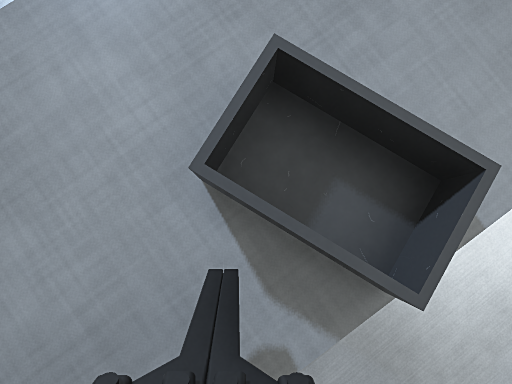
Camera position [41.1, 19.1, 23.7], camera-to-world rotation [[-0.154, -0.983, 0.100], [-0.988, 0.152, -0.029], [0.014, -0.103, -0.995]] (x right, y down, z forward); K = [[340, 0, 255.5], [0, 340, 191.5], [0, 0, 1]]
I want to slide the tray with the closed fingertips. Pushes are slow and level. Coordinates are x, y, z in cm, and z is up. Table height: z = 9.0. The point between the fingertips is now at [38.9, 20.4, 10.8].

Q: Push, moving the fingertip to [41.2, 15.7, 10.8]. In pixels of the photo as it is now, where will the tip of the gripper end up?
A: [339, 210]

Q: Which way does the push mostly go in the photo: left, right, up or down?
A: right

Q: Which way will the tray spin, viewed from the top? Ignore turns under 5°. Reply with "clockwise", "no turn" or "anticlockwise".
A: anticlockwise

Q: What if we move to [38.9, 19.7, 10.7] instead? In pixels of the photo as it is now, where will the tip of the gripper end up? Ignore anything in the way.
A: [243, 286]

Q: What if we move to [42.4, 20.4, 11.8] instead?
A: [207, 196]
